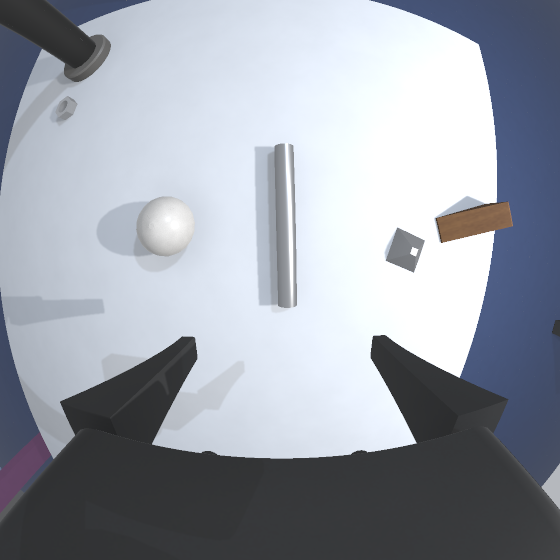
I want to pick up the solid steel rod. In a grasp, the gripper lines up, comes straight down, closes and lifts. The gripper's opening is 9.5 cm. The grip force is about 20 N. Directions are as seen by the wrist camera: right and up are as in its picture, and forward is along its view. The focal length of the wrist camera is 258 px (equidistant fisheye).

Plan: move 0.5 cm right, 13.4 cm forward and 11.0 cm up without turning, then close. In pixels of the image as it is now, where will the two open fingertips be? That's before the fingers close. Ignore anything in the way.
[241, 211] and [331, 210]

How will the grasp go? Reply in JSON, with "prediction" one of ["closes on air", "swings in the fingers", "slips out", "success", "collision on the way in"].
{"prediction": "success"}
